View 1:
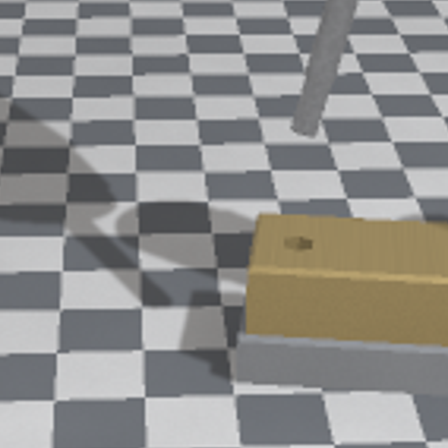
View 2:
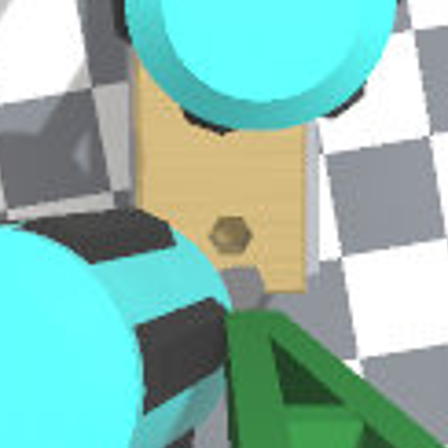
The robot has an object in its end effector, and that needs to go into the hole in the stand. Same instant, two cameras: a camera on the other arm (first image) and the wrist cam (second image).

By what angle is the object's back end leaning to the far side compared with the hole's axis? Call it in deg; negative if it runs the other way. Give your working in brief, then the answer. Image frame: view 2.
Tip at (245, 285)
50 mm back along its center line: (159, 318)
If it were straight, that would be at (264, 445)
The difference has a component of 128.2 px to the near side
At about 10.13 px/mm, that's 128.2 / 10.13 = 12.7 mm
Its back end leans asin(12.7 / 50) = 15° that way, so its tip points to the far side
Final answer: -15
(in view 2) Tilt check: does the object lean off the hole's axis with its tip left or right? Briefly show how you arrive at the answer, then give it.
Tip at (245, 285)
50 mm back along its center line: (159, 318)
If it were straight, that would be at (264, 445)
The difference has a component of 90.1 px left
At about 10.54 px/mm, that's 90.1 / 10.54 = 8.5 mm
Its back end leans asin(8.5 / 50) = 10° that way, so its tip points right
Final answer: Right
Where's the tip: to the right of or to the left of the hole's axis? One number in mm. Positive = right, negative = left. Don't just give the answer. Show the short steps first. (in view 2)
Tip at (245, 285), hole at (230, 235)
Gap along the axis ≈ 22.2 mm
Pushed straight in, it lands at (239, 235)
Its miss has a component of 8.6 px right
Scale that way ≈ 7.49 px/mm
Offset = 8.6 / 7.49 = 1.1 mm
Final answer: 1.1
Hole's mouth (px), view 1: (298, 243)
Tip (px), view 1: (303, 132)
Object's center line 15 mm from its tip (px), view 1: (327, 50)
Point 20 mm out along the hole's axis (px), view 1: (302, 141)
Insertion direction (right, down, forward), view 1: [-0.03, 0.92, 0.39]
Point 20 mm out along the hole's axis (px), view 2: (235, 280)
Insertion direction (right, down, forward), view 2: [0.01, -0.14, 0.99]
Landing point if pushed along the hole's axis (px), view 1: (298, 246)
